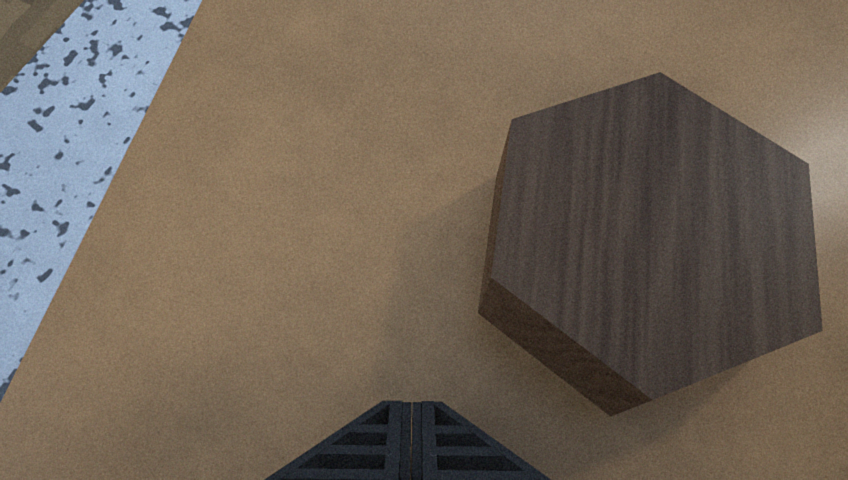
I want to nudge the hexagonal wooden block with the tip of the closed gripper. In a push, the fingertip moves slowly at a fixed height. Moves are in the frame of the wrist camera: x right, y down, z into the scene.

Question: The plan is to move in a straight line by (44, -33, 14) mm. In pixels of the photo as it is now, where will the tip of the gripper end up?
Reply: (602, 273)

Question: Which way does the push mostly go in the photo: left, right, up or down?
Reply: right

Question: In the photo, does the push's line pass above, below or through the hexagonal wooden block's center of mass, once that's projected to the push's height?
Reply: Through it

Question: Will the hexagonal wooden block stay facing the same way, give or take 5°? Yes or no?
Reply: Yes
